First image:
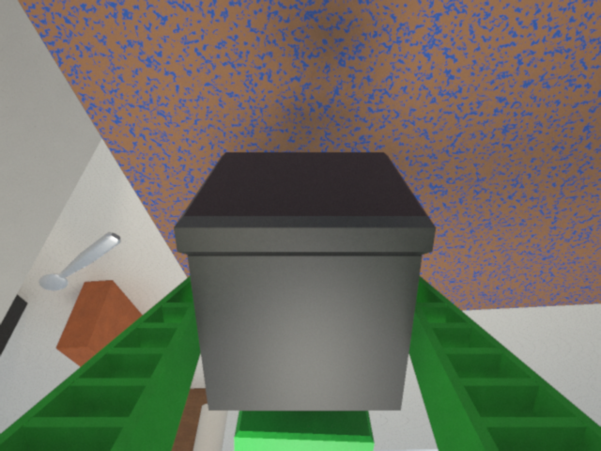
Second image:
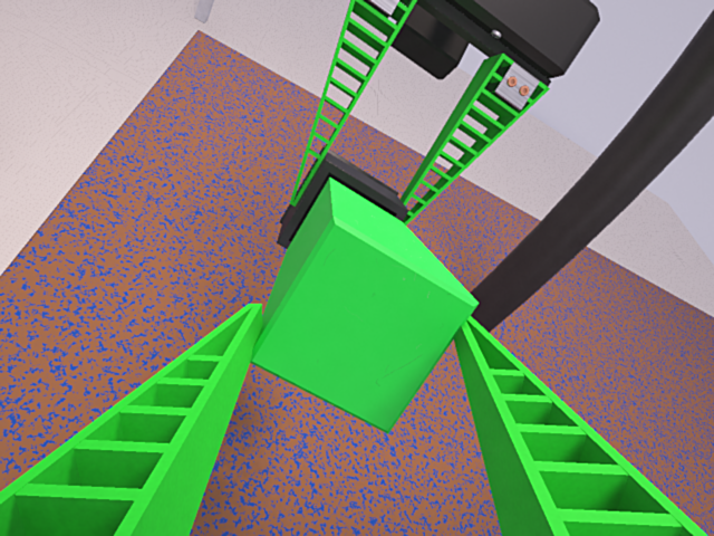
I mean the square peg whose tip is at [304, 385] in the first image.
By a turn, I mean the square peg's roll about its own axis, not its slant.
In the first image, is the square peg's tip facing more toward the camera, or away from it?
toward

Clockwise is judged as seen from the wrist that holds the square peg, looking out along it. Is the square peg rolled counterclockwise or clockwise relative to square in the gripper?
clockwise

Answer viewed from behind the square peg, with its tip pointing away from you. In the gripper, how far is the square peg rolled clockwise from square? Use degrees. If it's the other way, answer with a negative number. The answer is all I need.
29

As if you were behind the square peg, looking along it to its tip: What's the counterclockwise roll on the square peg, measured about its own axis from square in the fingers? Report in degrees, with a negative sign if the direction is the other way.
-29
